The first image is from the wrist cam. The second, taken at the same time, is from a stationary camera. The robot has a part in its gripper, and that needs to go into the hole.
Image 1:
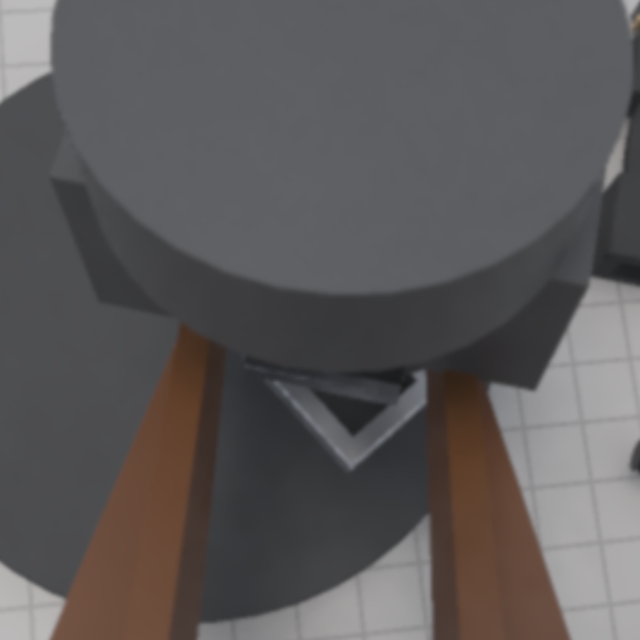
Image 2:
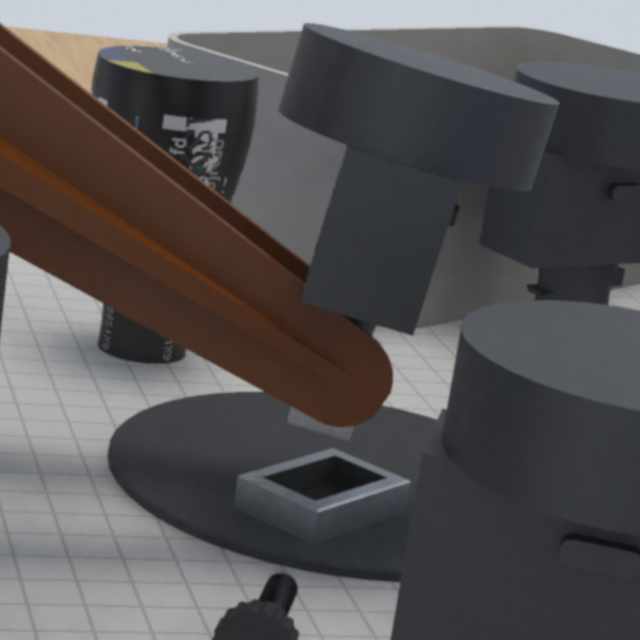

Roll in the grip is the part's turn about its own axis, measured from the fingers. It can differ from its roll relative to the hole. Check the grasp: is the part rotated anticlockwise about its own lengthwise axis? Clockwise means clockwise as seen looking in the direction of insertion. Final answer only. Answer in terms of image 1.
No

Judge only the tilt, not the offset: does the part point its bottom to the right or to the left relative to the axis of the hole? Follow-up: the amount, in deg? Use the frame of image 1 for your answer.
Right, 3°

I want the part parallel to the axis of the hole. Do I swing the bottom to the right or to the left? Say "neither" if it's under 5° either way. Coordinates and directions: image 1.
neither

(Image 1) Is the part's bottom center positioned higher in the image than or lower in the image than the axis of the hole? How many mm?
Lower, 2.7 mm

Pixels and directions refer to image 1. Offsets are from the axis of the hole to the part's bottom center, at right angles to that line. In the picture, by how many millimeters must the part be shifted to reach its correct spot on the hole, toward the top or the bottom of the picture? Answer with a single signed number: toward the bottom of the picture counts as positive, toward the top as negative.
-2.7 mm

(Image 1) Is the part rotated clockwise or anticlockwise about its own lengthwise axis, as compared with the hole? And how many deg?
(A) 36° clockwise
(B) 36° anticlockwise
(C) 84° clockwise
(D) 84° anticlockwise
B

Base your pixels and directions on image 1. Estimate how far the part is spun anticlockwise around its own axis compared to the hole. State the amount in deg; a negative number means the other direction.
36

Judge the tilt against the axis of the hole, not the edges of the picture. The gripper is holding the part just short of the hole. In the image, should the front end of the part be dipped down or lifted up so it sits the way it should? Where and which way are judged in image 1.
up

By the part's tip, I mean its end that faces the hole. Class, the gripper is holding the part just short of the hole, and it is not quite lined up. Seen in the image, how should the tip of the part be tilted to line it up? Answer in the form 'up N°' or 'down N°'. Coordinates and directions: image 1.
up 9°

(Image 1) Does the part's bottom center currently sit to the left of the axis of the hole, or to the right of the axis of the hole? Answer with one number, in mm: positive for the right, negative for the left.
-1.5

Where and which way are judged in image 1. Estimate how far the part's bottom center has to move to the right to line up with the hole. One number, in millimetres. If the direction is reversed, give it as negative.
1.5
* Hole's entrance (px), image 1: [336, 354]
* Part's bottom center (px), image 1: [331, 353]
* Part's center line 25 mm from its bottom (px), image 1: [334, 279]
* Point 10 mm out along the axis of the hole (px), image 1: [340, 338]
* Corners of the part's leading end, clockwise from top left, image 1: [270, 303], [408, 331], [393, 405], [251, 376]
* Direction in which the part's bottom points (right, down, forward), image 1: [-0.06, 0.37, 0.93]
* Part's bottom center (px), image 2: [319, 420]
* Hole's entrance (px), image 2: [325, 477]
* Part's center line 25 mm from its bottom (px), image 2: [356, 304]
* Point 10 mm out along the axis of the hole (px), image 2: [333, 431]
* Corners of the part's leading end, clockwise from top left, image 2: [293, 399], [350, 416], [346, 443], [287, 425]
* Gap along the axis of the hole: 11.3 mm
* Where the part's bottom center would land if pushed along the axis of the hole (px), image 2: [311, 473]
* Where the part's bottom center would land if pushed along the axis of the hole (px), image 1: [326, 370]

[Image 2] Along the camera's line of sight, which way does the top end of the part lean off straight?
Away from the camera

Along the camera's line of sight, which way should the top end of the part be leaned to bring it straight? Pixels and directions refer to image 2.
Toward the camera
